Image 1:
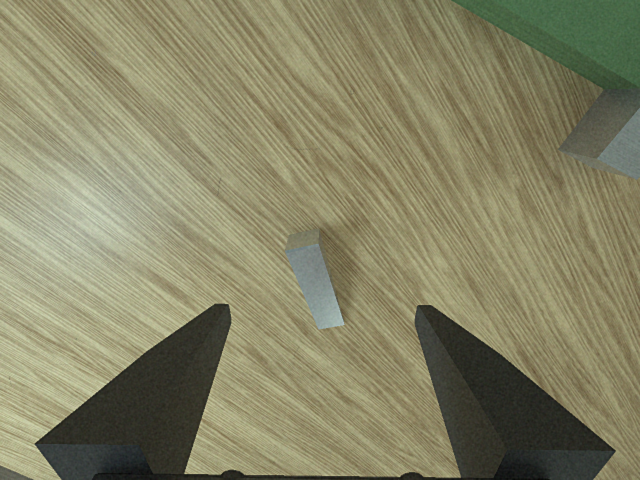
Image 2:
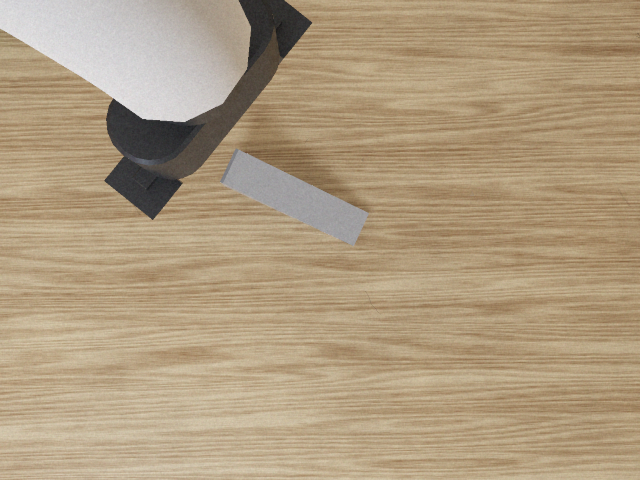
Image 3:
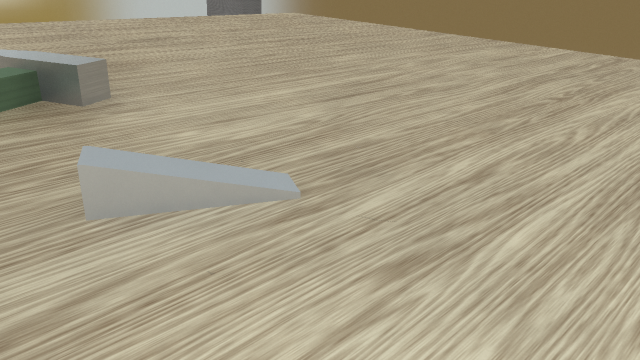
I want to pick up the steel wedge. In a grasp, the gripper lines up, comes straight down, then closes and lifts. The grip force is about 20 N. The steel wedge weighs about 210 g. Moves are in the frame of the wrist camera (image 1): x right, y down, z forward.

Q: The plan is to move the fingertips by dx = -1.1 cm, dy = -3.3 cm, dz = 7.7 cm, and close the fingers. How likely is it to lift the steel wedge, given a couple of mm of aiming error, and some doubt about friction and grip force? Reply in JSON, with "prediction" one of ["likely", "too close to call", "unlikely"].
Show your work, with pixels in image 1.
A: Open fingertips: [249, 234] and [360, 234]
Their height above the table: 1.0 cm
Way in: clear.
The fingers overlap it by 1.4 cm from their tips.
Width at the pads: 2.2 cm
Once gripped, the pads press on it about 5° from head-on.
Weight: about 210 g
Center of mass: [314, 275], 3.2 cm horizontally from the middle of where it's gripped
The pads can hold that.
Answer: {"prediction": "likely"}

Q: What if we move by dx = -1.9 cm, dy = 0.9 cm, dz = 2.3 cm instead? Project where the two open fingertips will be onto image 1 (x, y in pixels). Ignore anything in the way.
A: [205, 318] and [360, 319]

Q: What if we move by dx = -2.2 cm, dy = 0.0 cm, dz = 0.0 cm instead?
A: [176, 312] and [361, 313]

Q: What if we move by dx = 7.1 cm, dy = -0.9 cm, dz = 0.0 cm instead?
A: [405, 290] and [591, 291]

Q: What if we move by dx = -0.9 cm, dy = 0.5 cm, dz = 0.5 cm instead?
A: [211, 320] and [389, 321]
